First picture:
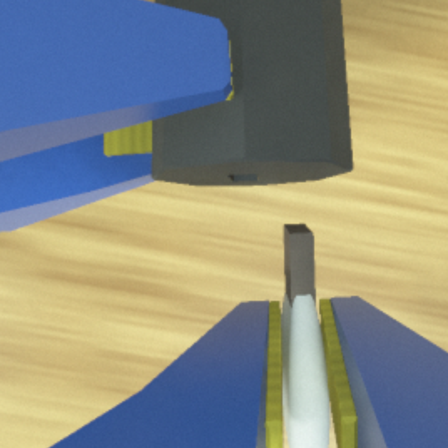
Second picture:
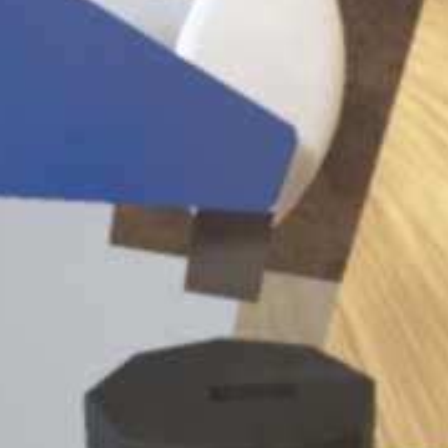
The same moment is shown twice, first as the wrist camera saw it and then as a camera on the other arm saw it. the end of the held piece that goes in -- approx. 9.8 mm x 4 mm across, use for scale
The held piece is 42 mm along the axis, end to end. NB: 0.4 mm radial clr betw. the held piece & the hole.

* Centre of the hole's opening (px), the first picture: (243, 178)
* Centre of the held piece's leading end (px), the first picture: (297, 228)
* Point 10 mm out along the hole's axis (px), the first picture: (245, 234)
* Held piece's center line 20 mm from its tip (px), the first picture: (301, 345)
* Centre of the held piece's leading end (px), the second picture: (221, 293)
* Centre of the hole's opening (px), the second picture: (254, 389)
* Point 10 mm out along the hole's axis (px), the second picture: (253, 309)
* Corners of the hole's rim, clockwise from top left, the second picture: (210, 384), (294, 380), (301, 395), (212, 400)
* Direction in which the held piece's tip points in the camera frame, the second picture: [-0.16, 0.97, 0.19]
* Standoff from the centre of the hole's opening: 9.4 mm
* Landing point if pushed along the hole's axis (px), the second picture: (222, 362)
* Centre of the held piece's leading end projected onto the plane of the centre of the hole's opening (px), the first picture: (295, 173)
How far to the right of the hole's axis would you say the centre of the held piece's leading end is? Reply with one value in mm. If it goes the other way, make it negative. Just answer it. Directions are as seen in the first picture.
9.2
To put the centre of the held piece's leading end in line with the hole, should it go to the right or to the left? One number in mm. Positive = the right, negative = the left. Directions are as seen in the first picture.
-9.2
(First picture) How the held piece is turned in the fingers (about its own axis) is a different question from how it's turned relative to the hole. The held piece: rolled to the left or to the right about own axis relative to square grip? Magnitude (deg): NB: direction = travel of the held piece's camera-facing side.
6° right
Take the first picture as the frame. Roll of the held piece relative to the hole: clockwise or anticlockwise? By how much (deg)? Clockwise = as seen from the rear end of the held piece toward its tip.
6° clockwise
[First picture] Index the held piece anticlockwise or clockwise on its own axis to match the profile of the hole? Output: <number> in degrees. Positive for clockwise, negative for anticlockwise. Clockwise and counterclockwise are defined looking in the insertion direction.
-6
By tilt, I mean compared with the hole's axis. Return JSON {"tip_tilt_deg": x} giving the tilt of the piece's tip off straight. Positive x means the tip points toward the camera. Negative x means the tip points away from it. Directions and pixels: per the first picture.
{"tip_tilt_deg": 11}
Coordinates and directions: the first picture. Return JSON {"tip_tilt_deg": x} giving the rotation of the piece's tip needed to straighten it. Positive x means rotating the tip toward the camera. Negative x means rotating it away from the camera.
{"tip_tilt_deg": -11}
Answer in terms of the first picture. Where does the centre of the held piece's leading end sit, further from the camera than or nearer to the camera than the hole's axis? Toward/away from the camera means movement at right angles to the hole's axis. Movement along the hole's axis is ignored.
Nearer
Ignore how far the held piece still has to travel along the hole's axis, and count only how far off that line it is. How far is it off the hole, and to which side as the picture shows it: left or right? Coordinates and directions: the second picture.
4.0 mm to the left
